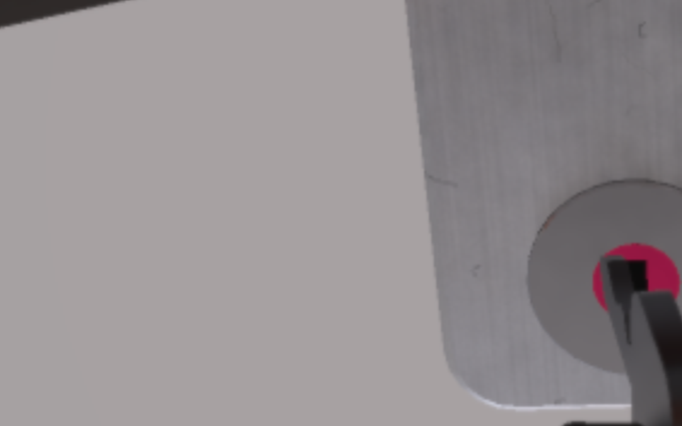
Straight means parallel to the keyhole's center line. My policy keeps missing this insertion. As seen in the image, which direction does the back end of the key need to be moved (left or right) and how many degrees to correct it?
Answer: Left, 11 degrees
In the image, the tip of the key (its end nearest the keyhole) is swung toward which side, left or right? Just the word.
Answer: left
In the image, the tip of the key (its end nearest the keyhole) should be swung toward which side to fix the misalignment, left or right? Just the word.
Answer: right
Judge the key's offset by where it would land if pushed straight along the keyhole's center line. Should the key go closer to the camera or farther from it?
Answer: Farther
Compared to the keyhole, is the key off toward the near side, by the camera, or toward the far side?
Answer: Toward the near side, 15.2 mm.
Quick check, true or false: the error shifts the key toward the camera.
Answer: True
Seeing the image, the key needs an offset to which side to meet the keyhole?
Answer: The right
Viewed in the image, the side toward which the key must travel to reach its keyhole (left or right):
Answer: Right
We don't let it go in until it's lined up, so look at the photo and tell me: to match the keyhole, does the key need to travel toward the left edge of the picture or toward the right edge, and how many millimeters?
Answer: Toward the right edge, 3.7 mm
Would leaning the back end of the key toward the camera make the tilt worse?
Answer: Yes
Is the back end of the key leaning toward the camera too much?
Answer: Yes
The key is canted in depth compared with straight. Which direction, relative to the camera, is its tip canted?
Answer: Away from the camera
